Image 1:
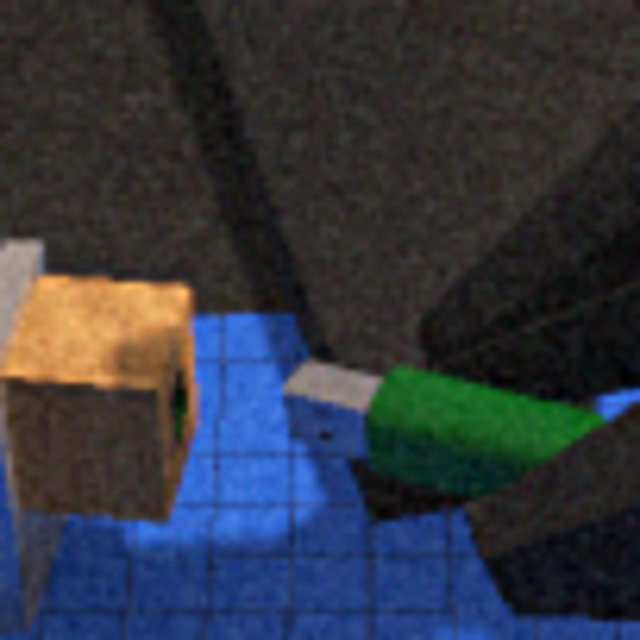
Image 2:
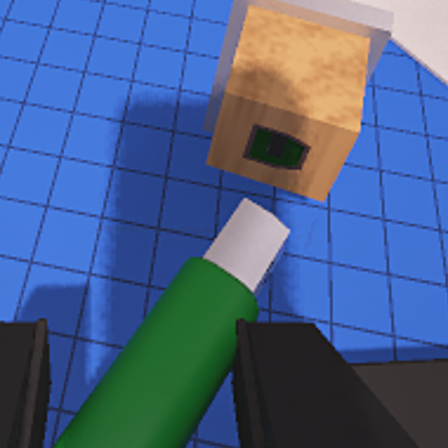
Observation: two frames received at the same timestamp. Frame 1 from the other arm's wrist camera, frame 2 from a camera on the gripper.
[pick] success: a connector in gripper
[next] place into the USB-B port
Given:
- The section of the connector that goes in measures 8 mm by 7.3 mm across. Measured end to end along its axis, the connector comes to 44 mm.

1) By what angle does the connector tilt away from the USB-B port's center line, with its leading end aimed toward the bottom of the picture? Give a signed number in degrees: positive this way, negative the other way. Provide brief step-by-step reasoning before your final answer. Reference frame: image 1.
Leading end at (297, 396)
30 mm back along its center line: (521, 452)
If it were straight, that would be at (541, 416)
The difference has a component of 37.2 px toward the bottom of the picture
At about 8.41 px/mm, that's 37.2 / 8.41 = 4.4 mm
Its tail end leans asin(4.4 / 30) = 8° that way, so its leading end points toward the top of the picture
So: -8
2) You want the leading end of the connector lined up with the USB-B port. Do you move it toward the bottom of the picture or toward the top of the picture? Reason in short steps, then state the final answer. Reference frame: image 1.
Leading end at (297, 396), USB-B port at (179, 406)
Gap along the axis ≈ 14.9 mm
Pushed straight in, it lands at (177, 385)
Its miss has a component of 20.2 px toward the top of the picture
Scale that way ≈ 8.17 px/mm
Offset = 20.2 / 8.17 = 2.5 mm
So: down
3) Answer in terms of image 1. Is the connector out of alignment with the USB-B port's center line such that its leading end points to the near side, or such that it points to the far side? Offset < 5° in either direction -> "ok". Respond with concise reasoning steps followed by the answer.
If it were straight, the connector would be seen about 82° from end-on
It's seen about 65° from end-on
Its tail end leans 82 - 65 = 17° to the near side, so its leading end points to the far side
So: far side
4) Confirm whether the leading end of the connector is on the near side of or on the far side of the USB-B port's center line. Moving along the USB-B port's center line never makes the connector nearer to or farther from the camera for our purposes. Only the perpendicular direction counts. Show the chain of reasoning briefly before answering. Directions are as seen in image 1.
Image 1: leading end at (297, 396), USB-B port at (179, 406)
Image 2: leading end at (264, 226), USB-B port at (276, 149)
Let g be the gap along the axis, d the offset away from image 1's camera, and s the offset downward in image 1
s ≈ -2.5 mm
In image 1 it looks 14.3 mm out along the axis: 0.98 g + 0.18 d = 14.3
In image 2 it looks 0.4 mm across the axis (right is positive): 0.72 d - 0.7 s = 0.4
Solving: g = 14.9 mm, d = -1.9 mm
So: near side
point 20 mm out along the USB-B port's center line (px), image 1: (338, 419)
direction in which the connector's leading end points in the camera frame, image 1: [-0.89, -0.28, 0.35]
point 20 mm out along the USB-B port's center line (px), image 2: (252, 269)
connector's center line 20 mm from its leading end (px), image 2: (187, 344)
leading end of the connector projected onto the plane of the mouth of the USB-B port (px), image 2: (281, 139)
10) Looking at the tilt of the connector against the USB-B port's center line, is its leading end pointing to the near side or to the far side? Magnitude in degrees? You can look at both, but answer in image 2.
far side, 6°
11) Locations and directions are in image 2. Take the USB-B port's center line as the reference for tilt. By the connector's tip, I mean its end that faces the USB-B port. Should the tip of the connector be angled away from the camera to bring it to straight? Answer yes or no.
no
